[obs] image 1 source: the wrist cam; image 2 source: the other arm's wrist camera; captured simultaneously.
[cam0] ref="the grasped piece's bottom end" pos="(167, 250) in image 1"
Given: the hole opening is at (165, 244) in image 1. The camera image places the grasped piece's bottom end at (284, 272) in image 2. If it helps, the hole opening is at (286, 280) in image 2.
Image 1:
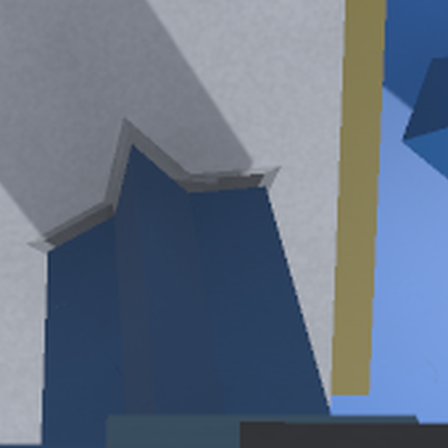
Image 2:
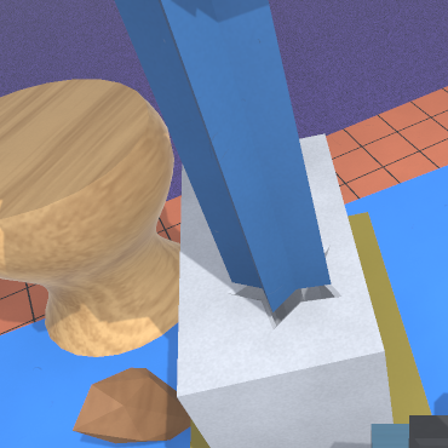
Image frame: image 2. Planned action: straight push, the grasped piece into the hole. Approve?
Yes. It's lined up and straight, so push it straight in.
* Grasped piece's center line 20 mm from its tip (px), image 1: (176, 322)
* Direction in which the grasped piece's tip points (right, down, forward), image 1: [0.01, -0.23, 0.97]
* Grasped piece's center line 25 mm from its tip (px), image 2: (260, 193)
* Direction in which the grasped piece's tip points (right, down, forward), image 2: [0.11, 0.65, 0.75]
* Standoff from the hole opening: 2.4 mm
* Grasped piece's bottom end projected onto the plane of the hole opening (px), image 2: (286, 279)
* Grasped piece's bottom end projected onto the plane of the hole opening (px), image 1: (165, 242)
